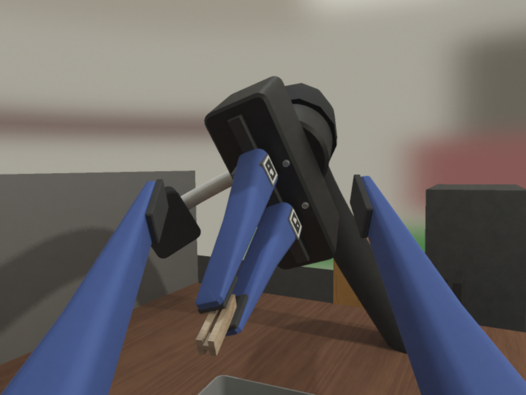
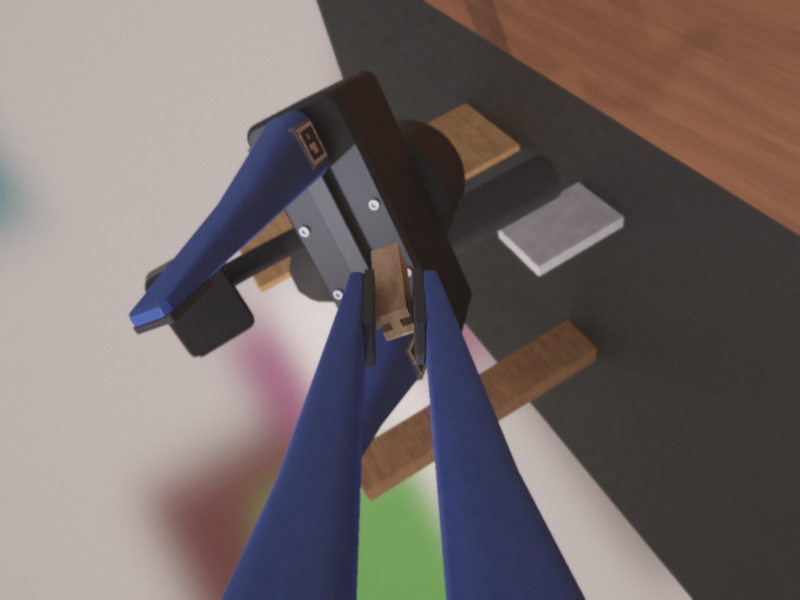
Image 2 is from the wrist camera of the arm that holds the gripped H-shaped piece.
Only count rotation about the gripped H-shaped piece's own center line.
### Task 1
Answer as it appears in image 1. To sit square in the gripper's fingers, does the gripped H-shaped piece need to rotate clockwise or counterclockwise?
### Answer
counterclockwise
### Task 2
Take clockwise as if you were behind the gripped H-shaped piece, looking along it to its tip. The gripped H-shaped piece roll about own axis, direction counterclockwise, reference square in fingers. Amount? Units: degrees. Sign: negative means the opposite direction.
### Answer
19
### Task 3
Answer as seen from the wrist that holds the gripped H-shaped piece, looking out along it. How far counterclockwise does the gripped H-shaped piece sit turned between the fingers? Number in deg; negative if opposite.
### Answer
19
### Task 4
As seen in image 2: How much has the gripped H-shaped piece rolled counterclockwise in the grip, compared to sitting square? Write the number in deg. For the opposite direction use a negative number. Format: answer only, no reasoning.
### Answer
19
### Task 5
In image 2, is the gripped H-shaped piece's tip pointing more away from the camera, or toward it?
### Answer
away
